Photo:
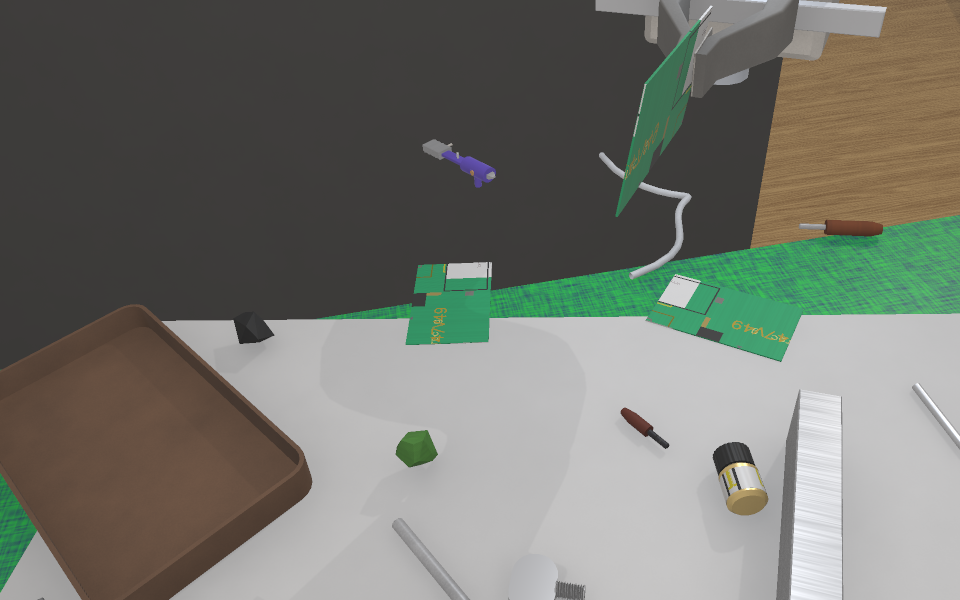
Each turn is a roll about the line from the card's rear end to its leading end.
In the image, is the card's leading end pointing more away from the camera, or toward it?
Toward
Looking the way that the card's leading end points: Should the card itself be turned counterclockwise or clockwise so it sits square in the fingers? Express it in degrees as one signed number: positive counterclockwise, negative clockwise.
-8
